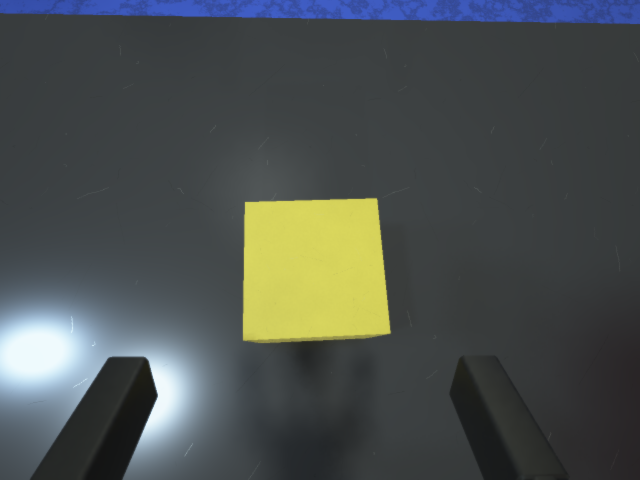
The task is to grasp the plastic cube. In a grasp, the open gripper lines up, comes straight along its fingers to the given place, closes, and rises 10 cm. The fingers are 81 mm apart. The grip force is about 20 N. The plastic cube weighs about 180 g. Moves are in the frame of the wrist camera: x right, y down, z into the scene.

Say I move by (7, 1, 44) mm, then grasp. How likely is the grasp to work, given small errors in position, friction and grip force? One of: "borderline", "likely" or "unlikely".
unlikely

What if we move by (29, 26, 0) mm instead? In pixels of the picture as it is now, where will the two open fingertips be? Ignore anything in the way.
(262, 473) and (558, 468)

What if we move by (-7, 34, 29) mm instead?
(170, 443) and (402, 440)

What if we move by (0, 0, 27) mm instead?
(190, 347) and (424, 346)

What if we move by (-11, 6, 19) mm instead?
(144, 374) and (397, 372)
